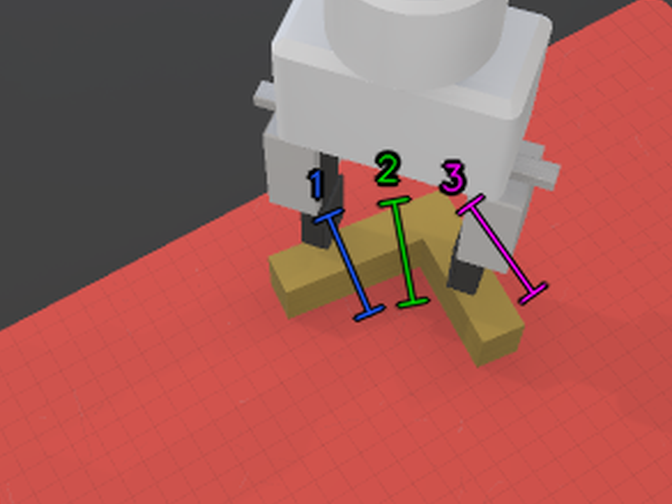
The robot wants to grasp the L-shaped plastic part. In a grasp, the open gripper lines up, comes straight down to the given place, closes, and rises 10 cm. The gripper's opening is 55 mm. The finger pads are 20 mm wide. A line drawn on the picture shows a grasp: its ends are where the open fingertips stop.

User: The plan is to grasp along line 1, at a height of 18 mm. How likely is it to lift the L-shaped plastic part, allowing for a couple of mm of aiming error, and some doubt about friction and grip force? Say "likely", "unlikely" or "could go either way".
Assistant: likely
